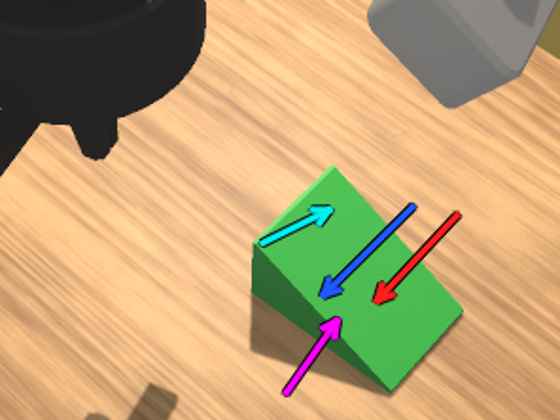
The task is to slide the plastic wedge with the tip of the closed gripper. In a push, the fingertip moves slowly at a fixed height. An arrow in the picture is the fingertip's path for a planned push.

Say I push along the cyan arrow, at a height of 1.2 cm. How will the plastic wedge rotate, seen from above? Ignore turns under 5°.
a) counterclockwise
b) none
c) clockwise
c

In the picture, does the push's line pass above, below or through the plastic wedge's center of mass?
Above it

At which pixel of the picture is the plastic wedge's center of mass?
(338, 271)

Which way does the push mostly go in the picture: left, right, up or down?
right
